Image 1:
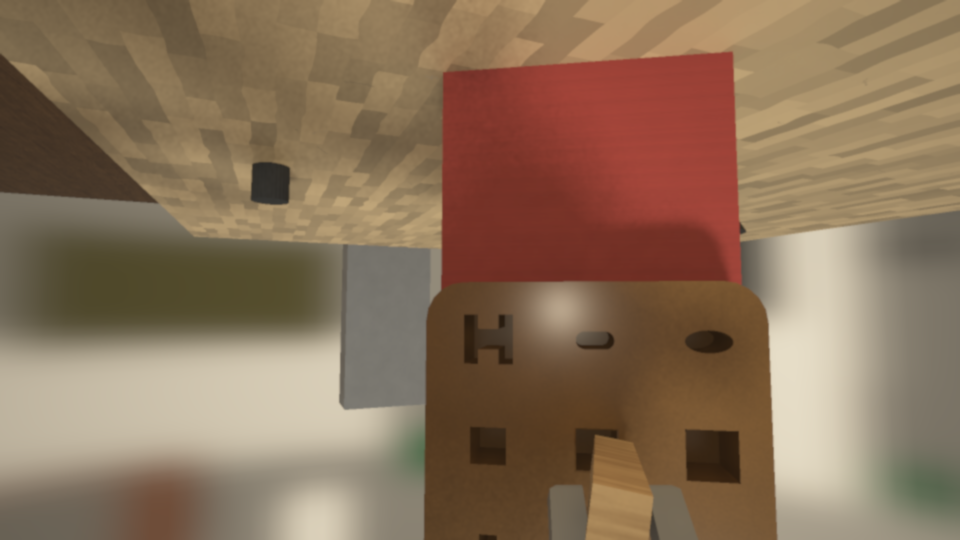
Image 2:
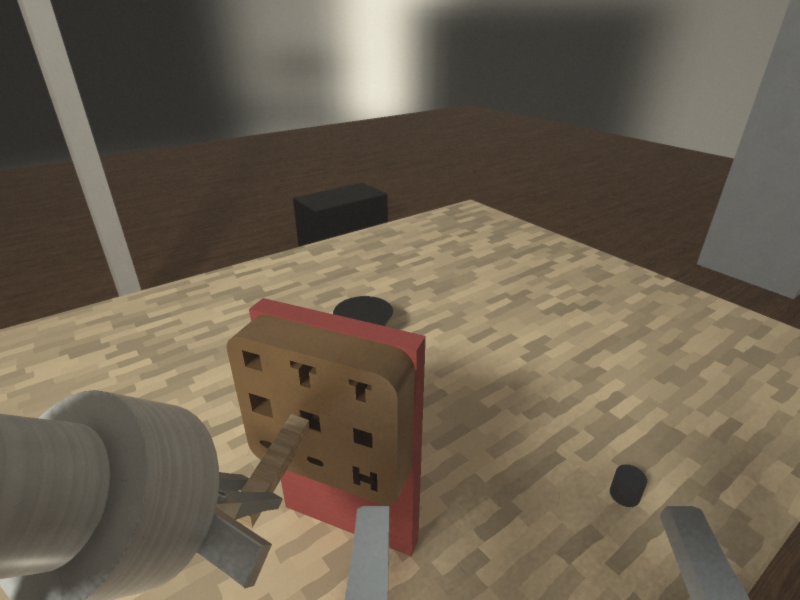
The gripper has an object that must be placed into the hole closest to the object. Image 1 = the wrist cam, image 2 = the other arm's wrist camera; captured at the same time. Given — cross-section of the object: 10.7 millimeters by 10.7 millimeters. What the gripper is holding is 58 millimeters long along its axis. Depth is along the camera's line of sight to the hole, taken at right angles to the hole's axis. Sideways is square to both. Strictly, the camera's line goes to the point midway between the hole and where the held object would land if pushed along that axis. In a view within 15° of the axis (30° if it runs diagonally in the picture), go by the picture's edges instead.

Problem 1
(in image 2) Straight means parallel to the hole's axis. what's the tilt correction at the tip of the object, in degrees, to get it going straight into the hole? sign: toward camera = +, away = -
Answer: -2°

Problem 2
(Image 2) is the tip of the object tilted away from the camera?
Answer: no

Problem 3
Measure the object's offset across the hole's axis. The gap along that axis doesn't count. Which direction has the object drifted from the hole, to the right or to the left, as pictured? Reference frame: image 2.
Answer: It has drifted to the left.

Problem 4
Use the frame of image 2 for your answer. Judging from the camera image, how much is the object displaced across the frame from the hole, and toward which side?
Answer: 3.7 mm toward the left

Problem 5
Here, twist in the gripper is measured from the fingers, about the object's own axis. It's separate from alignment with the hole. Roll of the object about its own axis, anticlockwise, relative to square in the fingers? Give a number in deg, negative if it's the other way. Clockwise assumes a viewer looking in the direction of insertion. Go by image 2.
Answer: -9

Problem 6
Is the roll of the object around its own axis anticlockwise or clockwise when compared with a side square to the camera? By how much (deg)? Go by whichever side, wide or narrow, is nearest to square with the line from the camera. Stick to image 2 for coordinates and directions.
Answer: anticlockwise, 20°

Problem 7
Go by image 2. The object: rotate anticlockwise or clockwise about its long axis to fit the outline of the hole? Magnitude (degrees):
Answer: anticlockwise, 8°
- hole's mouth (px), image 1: (596, 450)
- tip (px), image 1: (611, 457)
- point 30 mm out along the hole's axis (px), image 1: (605, 484)
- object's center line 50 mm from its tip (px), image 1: (617, 507)
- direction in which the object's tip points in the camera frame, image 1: [0.22, 0.16, 0.96]
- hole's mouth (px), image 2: (309, 421)
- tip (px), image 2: (300, 423)
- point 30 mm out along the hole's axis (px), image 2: (279, 461)
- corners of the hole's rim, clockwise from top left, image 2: (299, 410), (318, 416), (320, 432), (301, 426)
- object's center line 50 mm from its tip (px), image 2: (250, 502)
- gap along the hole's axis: 3.8 mm
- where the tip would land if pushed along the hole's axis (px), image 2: (303, 418)
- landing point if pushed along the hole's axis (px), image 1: (610, 453)

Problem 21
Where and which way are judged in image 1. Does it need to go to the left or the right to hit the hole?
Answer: left

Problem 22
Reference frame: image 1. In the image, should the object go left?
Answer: Yes
